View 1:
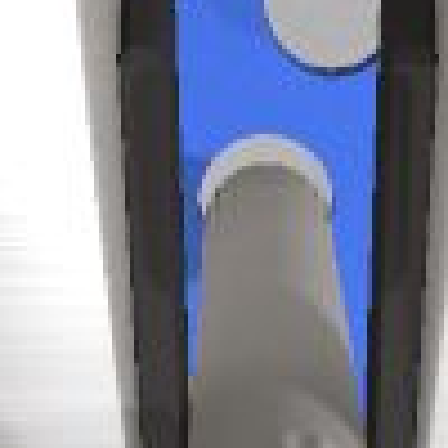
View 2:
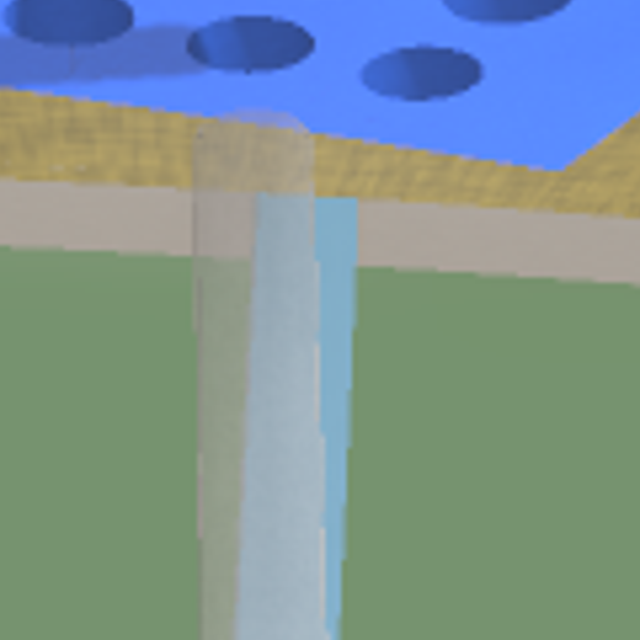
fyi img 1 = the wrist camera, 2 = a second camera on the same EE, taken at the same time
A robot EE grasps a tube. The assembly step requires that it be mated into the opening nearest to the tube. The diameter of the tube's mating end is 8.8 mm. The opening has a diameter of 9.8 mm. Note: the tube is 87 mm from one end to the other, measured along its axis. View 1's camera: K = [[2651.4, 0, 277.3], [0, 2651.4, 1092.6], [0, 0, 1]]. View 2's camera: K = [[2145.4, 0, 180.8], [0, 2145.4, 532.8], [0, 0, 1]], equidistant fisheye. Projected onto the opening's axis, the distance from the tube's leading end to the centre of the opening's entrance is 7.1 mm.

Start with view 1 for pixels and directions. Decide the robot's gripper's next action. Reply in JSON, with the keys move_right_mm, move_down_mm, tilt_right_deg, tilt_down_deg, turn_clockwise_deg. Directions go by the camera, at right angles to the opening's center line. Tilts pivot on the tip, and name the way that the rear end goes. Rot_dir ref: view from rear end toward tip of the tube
{"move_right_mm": 0.0, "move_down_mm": -0.2, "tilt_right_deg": 0, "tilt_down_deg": 0, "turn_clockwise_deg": 0}
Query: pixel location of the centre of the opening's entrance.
[265, 205]
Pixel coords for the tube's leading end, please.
[266, 226]
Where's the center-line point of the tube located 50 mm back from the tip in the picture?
[274, 394]
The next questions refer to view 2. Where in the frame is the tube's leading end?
[252, 131]
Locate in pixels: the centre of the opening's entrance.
[250, 45]
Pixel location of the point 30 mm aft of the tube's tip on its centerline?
[261, 521]
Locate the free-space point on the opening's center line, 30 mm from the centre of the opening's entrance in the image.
[258, 424]
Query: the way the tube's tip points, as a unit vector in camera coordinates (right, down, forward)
[-0.01, -0.97, 0.24]
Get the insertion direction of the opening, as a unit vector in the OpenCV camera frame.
[-0.01, -0.97, 0.24]
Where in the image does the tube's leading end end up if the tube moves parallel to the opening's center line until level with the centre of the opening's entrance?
[250, 46]
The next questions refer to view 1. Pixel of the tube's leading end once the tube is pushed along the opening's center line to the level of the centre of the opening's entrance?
[266, 208]
